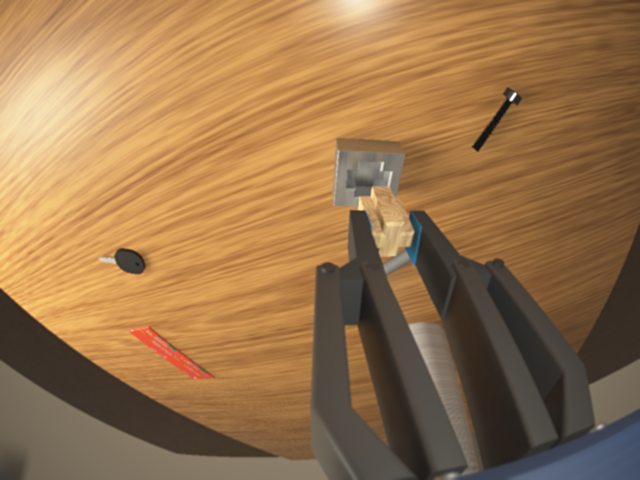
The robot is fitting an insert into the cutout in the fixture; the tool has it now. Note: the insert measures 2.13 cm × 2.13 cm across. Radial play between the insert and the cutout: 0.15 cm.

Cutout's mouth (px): [368, 181]
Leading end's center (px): [378, 202]
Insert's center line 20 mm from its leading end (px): [386, 225]
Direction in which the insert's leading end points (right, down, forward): [-0.06, -0.66, 0.75]
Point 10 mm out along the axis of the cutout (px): [370, 190]
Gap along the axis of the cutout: 18 mm
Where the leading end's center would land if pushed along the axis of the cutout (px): [373, 183]
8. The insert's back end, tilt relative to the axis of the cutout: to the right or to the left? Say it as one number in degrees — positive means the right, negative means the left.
3
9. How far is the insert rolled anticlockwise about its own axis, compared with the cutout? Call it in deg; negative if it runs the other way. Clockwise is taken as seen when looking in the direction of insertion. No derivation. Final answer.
2
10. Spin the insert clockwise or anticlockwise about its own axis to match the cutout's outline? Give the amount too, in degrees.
2° clockwise
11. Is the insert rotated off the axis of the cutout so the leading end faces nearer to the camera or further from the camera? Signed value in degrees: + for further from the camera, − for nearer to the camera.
0
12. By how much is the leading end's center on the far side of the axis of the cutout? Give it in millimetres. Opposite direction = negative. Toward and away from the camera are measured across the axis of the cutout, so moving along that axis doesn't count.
2
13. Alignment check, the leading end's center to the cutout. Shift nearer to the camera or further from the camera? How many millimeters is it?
2 mm nearer
